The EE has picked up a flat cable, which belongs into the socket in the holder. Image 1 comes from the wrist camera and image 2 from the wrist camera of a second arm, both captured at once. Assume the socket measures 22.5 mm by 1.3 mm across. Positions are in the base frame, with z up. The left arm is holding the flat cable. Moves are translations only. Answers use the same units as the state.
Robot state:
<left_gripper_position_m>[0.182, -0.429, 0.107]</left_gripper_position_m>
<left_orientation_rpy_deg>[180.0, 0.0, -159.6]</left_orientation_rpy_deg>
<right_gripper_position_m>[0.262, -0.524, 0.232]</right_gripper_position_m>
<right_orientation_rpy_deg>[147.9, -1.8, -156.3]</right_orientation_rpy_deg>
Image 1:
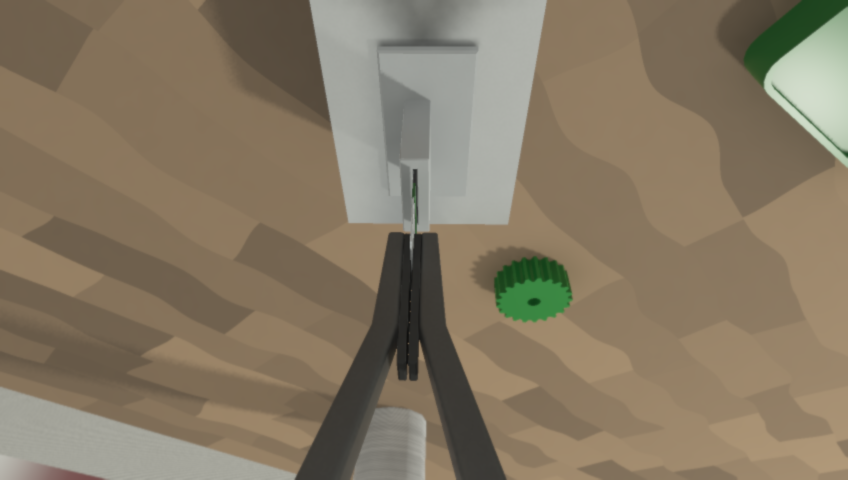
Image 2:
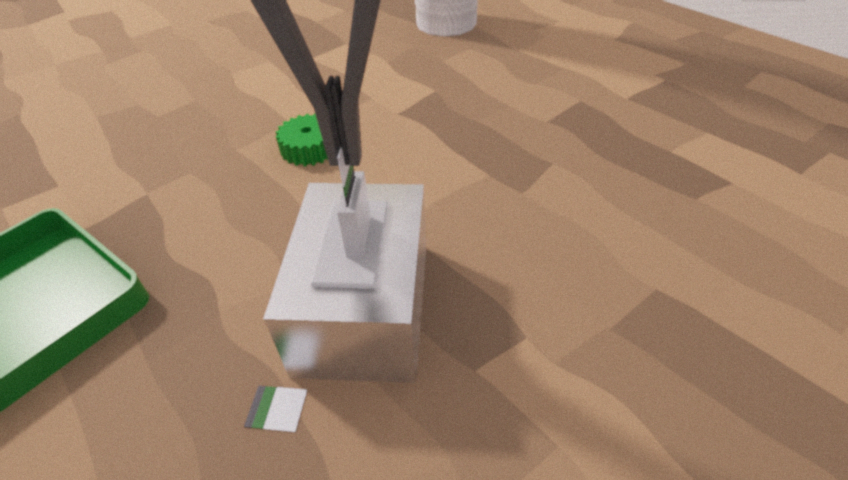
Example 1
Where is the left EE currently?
[0.182, -0.429, 0.107]
